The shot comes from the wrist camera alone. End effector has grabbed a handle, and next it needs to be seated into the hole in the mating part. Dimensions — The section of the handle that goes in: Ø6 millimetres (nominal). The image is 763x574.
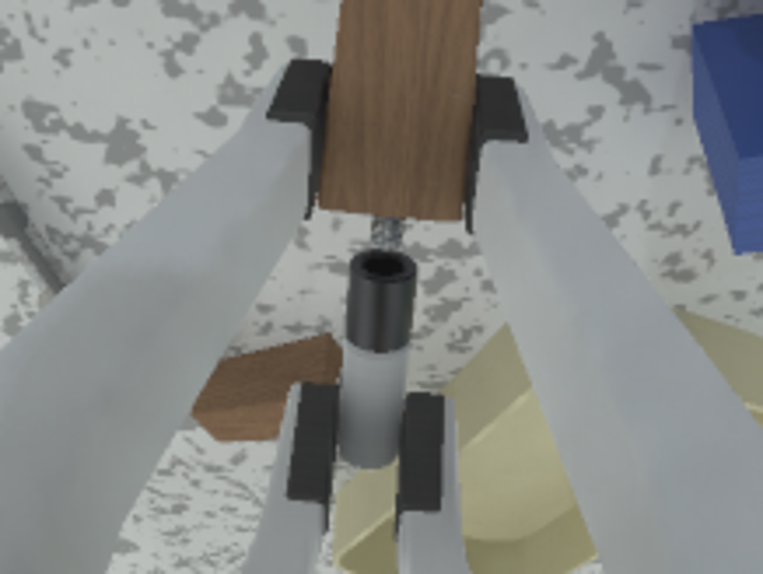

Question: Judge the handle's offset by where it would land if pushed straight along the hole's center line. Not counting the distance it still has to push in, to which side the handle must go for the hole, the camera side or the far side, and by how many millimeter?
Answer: To the camera side, 3 mm.
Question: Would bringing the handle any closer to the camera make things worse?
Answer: No
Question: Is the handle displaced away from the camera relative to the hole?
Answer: Yes
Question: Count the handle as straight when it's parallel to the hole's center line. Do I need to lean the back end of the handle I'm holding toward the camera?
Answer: No.
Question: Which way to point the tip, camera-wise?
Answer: Toward the camera.
